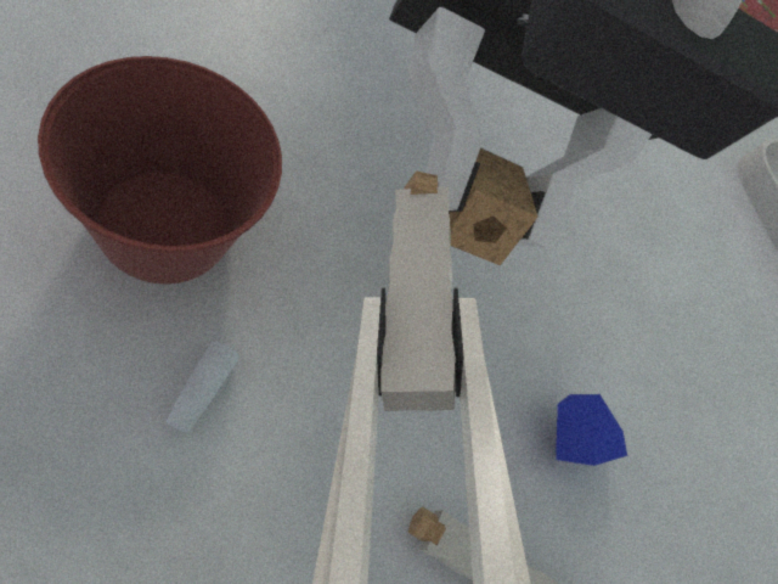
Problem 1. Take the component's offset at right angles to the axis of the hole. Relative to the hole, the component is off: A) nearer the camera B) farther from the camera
A
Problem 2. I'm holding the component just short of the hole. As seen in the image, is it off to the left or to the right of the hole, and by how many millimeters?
To the left, 18.6 mm
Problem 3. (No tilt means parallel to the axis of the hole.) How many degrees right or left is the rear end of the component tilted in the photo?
2° left.
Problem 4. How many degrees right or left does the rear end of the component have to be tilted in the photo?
2° right.
